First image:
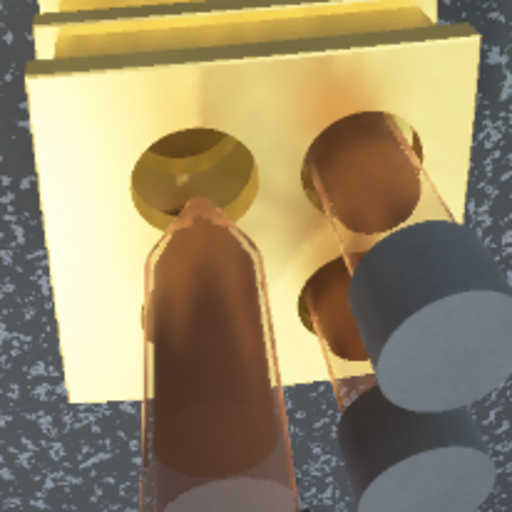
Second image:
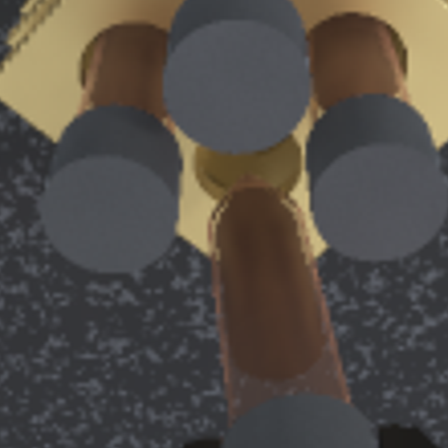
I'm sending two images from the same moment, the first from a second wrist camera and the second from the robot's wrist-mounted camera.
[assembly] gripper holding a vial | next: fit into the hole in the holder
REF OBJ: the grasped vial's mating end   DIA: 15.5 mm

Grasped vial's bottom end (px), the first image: x=199, y=207
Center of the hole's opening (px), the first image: x=194, y=184
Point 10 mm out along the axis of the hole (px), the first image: x=201, y=221
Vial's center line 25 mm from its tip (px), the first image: x=208, y=328
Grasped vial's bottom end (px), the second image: x=248, y=183
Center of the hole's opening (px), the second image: x=248, y=163
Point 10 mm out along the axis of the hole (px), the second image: x=248, y=194
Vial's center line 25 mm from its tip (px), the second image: x=263, y=269
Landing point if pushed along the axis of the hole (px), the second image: x=248, y=163
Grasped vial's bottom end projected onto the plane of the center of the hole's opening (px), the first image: x=194, y=184

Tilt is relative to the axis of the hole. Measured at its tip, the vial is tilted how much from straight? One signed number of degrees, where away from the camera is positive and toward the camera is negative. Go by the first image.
-3°

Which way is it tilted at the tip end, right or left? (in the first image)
right

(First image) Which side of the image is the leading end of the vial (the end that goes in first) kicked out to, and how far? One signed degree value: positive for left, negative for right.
-4°
